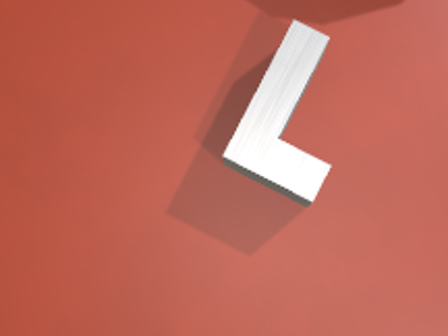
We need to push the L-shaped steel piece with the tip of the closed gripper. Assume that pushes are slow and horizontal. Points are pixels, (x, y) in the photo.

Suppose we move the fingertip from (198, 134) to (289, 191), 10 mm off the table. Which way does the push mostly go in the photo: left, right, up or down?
right

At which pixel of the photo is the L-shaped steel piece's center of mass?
(280, 122)

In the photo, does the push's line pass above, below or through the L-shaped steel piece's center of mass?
Below it

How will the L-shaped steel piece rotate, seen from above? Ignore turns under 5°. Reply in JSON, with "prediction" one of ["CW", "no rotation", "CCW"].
{"prediction": "CCW"}
